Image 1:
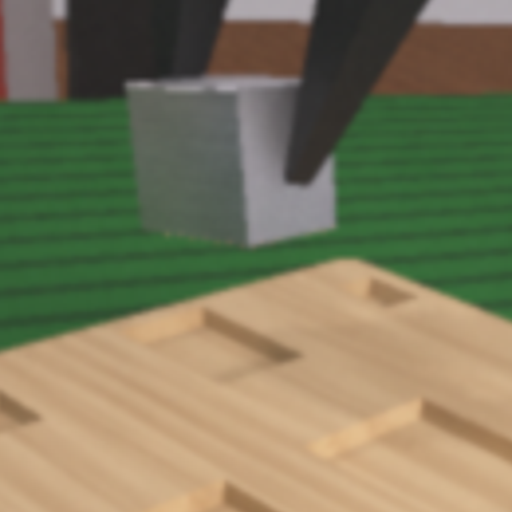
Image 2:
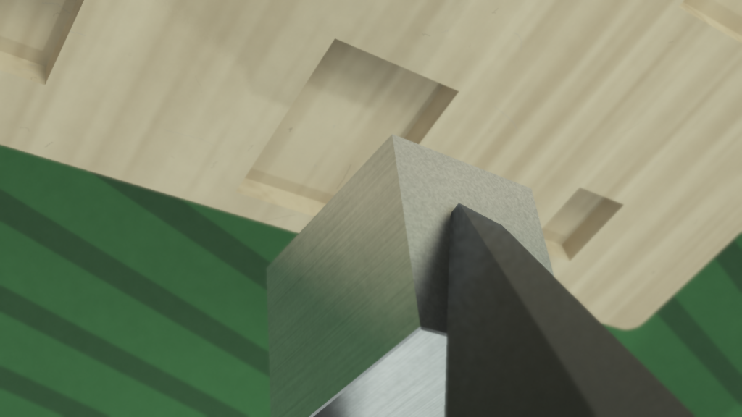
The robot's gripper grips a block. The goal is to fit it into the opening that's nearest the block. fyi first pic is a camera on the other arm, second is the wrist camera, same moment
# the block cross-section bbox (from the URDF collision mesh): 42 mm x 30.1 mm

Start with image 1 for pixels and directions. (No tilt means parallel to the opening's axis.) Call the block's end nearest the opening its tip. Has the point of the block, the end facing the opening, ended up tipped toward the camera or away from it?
Toward the camera

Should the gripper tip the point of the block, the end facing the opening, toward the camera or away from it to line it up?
Away from it

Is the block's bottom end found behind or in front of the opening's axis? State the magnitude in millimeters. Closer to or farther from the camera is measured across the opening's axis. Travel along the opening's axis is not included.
In front, 4.4 mm

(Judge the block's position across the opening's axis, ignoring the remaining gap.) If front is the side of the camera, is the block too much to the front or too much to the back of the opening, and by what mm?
Too much to the front, 4.4 mm.

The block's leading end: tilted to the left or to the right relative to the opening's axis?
Right
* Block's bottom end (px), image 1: [237, 228]
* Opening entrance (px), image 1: [211, 343]
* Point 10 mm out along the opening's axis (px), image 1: [212, 309]
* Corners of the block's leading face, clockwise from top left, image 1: [141, 230], [228, 212], [335, 227], [249, 247]
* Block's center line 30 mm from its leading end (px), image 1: [228, 109]
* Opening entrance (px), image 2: [345, 142]
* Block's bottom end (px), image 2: [394, 228]
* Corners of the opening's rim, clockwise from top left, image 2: [334, 38], [459, 91], [354, 229], [235, 192]
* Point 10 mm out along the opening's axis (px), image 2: [354, 172]
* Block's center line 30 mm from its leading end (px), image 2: [414, 374]
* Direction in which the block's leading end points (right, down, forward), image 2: [-0.09, -0.78, 0.61]
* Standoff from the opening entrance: 34.8 mm
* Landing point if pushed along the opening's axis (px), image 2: [357, 114]
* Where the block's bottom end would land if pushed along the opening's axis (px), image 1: [233, 350]
